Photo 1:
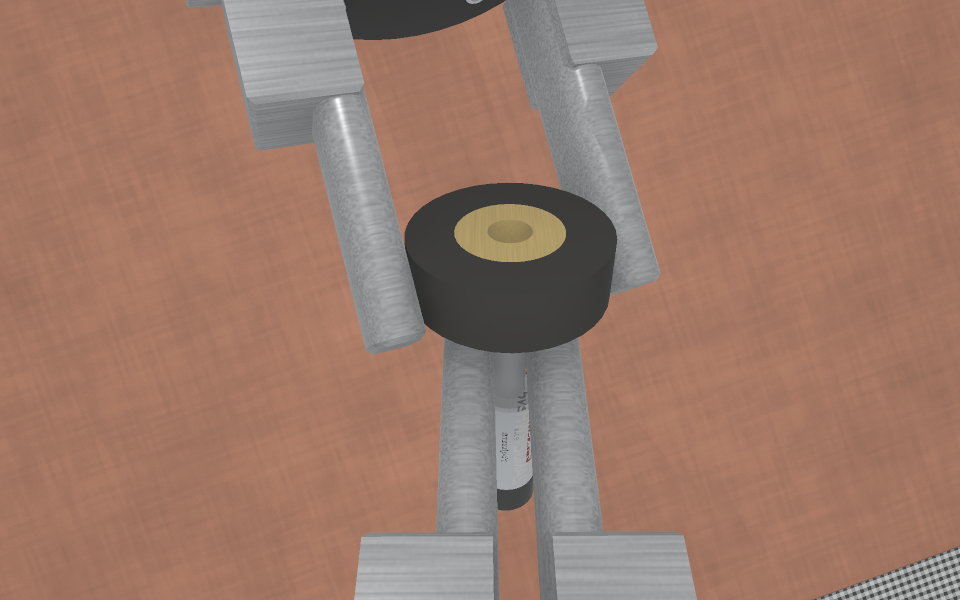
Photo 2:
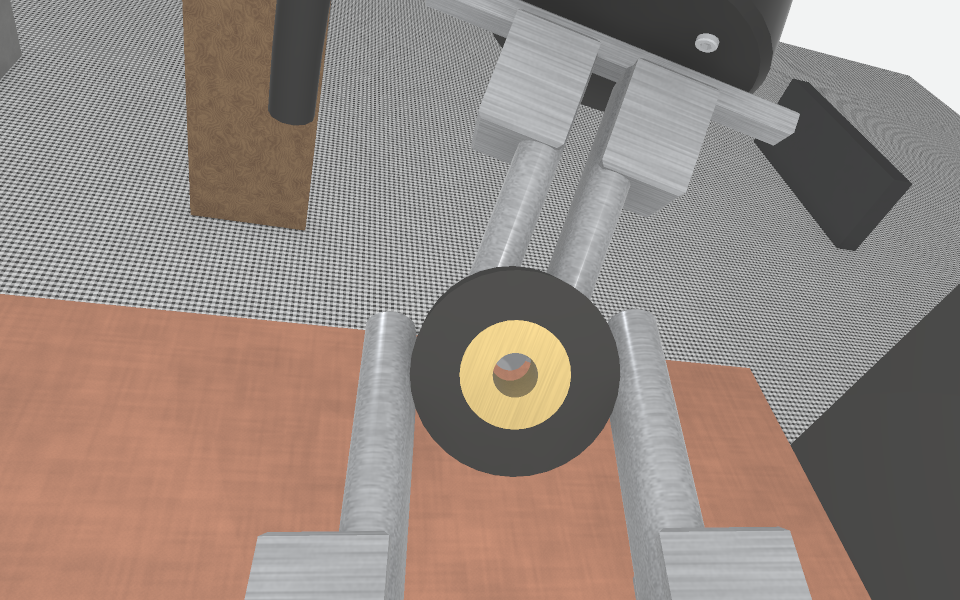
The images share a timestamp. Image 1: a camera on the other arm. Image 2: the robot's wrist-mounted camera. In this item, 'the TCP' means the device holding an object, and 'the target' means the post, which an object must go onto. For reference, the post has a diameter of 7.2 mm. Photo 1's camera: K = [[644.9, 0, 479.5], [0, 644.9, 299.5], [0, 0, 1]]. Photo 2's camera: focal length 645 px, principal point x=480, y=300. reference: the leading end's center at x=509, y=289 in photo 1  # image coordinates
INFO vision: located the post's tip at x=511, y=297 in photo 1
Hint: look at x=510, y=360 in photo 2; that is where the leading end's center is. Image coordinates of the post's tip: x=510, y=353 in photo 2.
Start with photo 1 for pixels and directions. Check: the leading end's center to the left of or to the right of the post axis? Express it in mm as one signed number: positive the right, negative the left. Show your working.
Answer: Leading end at x=509, y=289, post at x=511, y=297
Gap along the axis ≈ 1.0 mm
Pushed straight on, it lands at x=508, y=294
Its miss has a component of 2.8 px to the left
Scale that way ≈ 4.99 px/mm
Offset = 2.8 / 4.99 = 0.6 mm
=> -0.6
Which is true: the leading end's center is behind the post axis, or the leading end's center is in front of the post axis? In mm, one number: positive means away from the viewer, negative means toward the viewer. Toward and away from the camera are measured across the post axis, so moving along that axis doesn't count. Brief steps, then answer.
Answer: Leading end at x=509, y=289, post at x=511, y=297
Gap along the axis ≈ 1.0 mm
Pushed straight on, it lands at x=508, y=294
Its miss has a component of 3.4 px away from the viewer
Scale that way ≈ 2.97 px/mm
Offset = 3.4 / 2.97 = 1.1 mm
=> 1.1
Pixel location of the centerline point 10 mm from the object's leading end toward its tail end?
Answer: x=509, y=247
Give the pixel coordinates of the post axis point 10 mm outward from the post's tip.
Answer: x=513, y=255
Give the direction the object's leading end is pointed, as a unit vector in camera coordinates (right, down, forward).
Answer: [0.01, 0.80, 0.60]
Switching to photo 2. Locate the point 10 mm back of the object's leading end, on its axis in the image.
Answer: x=513, y=371
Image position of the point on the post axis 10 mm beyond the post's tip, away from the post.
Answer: x=512, y=363
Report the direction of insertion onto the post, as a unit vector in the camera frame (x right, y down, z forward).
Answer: [-0.01, -0.11, 0.99]
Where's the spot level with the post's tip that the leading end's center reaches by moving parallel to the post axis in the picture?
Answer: x=510, y=359
